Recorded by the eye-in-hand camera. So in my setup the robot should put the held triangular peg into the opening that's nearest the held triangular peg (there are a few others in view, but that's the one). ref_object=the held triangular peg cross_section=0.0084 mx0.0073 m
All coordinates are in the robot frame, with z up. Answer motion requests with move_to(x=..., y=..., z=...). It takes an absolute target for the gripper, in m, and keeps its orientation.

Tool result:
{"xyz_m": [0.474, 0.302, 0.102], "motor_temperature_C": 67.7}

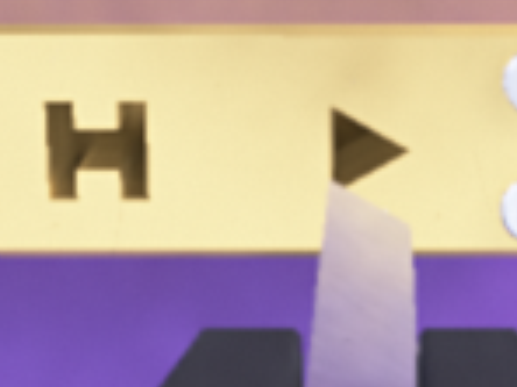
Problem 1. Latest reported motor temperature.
67.7 C

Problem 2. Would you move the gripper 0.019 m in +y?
move_to(x=0.474, y=0.321, z=0.102)
